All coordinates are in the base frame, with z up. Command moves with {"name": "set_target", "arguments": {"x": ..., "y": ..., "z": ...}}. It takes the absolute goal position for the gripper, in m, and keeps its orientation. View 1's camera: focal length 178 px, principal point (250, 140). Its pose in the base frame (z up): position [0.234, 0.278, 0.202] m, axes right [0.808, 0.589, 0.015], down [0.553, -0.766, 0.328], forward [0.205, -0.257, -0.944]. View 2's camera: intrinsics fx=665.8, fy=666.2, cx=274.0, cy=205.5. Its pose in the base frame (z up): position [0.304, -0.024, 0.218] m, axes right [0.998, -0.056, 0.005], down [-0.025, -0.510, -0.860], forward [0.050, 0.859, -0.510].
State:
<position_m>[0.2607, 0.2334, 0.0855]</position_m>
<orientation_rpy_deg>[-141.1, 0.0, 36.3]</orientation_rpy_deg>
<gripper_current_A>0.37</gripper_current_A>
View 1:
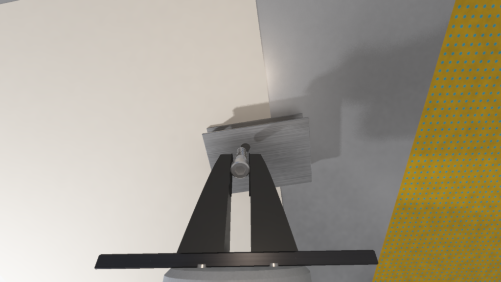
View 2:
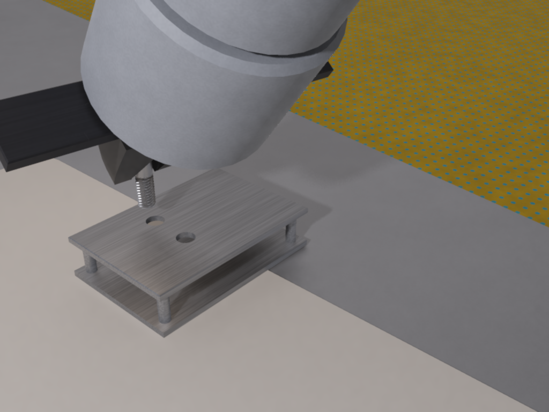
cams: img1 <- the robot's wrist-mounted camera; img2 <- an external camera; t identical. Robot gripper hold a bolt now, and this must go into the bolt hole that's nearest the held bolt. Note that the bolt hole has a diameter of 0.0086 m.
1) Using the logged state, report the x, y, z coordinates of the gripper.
[0.2607, 0.2334, 0.0855]
